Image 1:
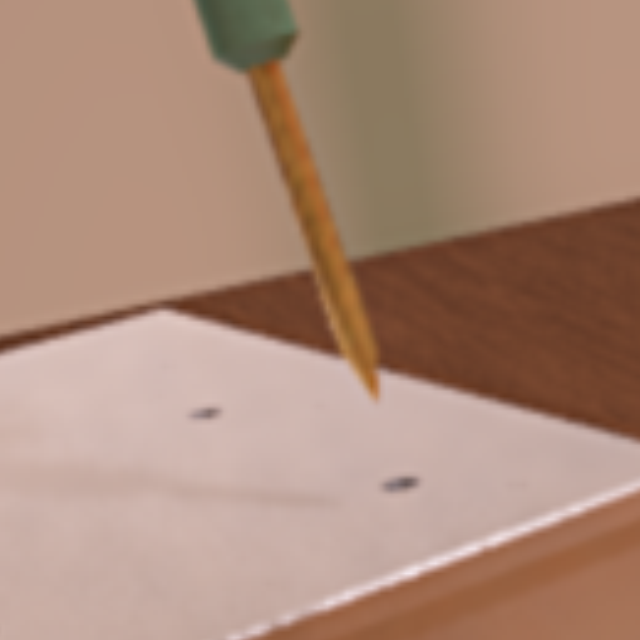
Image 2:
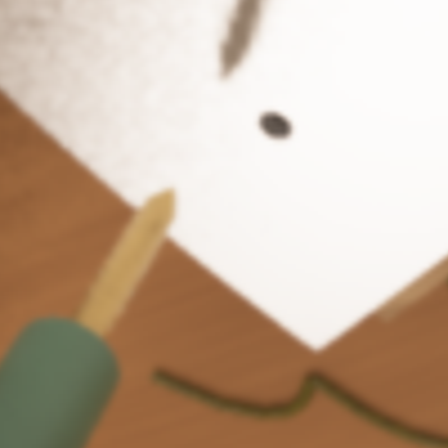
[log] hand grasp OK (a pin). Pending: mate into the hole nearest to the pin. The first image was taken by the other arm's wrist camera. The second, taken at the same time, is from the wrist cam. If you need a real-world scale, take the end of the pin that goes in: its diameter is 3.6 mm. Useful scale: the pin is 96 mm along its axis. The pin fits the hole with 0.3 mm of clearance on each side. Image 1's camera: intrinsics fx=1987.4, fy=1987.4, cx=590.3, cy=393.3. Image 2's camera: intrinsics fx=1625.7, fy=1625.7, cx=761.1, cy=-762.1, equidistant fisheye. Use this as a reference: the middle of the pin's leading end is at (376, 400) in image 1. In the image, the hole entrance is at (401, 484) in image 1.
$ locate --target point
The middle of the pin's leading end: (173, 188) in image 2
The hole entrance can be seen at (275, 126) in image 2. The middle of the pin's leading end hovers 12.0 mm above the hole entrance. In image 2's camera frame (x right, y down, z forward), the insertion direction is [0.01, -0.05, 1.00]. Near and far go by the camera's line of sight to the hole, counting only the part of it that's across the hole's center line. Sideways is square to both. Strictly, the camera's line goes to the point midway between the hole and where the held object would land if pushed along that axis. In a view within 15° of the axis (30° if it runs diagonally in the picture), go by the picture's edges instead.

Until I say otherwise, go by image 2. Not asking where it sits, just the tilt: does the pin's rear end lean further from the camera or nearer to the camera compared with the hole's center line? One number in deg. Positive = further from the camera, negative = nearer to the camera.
-12.9

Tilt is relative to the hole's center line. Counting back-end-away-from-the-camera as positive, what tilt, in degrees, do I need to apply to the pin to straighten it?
12.9 degrees

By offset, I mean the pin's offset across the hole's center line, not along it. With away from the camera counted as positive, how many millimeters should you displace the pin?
-5 mm

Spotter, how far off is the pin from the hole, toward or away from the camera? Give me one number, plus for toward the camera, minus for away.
-5 mm

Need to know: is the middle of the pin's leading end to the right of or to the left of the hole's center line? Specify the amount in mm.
6 mm left
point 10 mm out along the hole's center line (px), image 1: (386, 396)
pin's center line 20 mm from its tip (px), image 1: (313, 215)
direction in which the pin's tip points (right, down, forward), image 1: [0.31, 0.94, 0.14]
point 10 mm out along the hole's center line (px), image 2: (249, 176)
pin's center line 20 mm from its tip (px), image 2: (122, 272)
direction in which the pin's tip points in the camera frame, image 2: [-0.10, 0.15, 0.98]
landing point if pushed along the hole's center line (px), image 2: (208, 128)
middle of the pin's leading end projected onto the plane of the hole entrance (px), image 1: (395, 508)
